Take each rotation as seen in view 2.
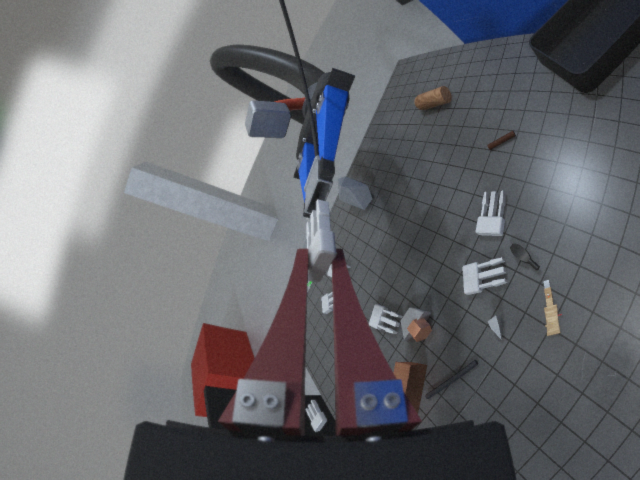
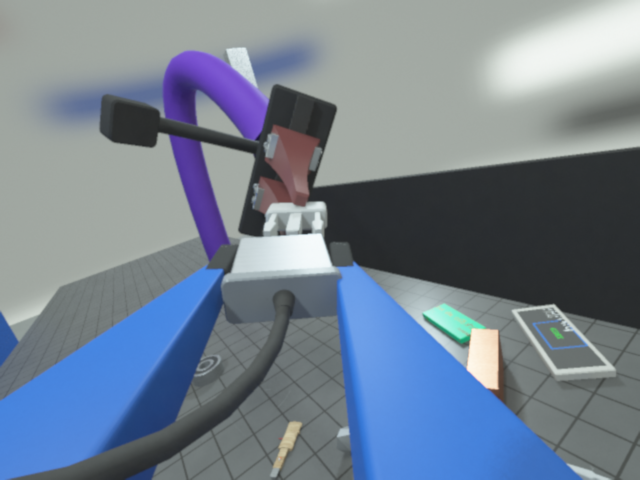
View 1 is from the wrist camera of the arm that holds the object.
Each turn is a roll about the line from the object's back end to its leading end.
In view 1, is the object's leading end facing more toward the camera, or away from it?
away
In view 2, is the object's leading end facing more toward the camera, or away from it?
toward
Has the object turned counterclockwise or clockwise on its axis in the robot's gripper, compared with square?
counterclockwise
